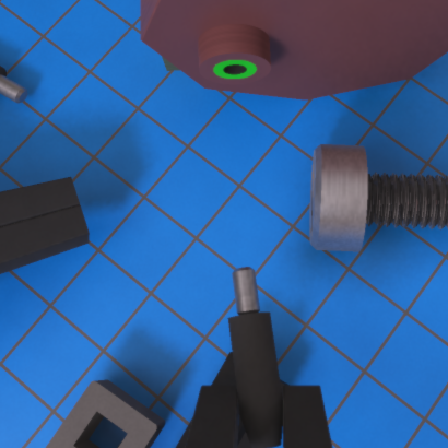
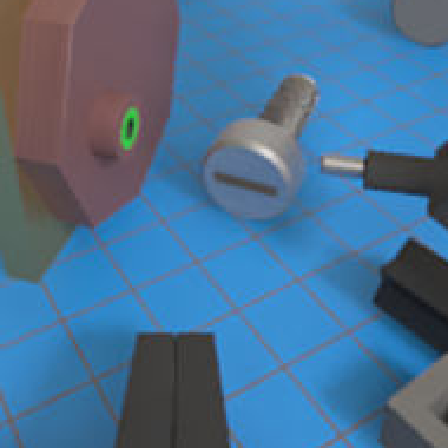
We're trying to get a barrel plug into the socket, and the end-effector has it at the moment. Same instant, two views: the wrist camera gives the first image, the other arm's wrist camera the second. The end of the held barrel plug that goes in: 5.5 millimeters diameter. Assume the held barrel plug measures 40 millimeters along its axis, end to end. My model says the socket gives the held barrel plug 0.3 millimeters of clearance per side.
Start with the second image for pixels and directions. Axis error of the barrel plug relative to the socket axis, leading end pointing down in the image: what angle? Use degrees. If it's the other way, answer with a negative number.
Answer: 3

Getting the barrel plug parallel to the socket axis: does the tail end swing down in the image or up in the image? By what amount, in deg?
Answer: down, 3°

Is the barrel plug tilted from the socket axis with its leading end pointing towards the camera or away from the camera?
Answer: towards

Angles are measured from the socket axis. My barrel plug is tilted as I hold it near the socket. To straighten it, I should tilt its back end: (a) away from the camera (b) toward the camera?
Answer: b
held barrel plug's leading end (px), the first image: (242, 268)
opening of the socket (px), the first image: (235, 69)
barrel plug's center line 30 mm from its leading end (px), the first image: (260, 400)
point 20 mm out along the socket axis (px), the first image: (237, 142)
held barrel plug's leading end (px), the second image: (320, 163)
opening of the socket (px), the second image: (129, 128)
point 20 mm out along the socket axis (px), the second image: (200, 141)
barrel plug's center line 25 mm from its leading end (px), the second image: (424, 176)
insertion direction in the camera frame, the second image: [-0.95, -0.17, 0.27]
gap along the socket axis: 51.6 mm
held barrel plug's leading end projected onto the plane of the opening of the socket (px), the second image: (129, 128)
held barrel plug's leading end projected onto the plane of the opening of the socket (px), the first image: (235, 69)
